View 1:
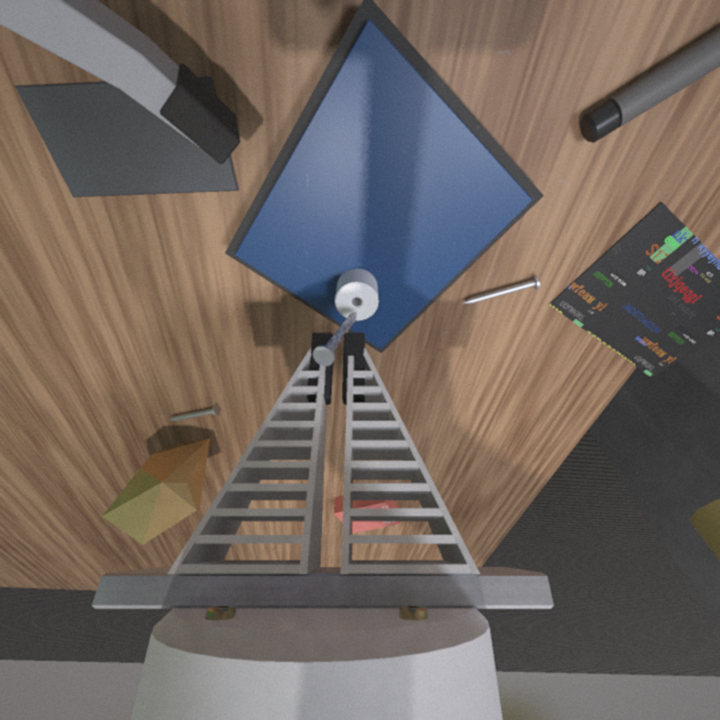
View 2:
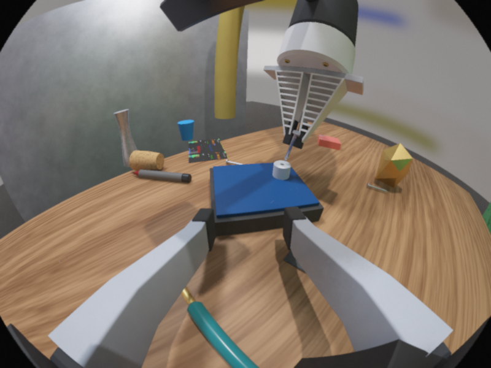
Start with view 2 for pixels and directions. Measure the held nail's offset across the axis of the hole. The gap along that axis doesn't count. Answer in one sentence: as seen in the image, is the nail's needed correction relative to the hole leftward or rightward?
Its needed correction is leftward.
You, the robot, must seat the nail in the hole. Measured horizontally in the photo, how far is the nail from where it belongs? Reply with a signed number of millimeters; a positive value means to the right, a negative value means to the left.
+1.6 mm
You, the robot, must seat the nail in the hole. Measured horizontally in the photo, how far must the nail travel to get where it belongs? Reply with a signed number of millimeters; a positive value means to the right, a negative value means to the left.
-1.6 mm
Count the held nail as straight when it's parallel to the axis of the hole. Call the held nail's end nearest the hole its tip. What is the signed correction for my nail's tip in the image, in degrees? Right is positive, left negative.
11°
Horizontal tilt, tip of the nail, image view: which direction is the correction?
Right
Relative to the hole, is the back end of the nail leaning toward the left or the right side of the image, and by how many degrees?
Toward the right side, 11 degrees
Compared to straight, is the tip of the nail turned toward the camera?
No
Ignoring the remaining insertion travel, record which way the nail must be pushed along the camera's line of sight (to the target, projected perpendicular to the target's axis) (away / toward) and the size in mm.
Toward, 2.8 mm
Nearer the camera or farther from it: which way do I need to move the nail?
Nearer the camera.
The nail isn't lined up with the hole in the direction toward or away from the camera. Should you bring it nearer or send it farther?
Nearer
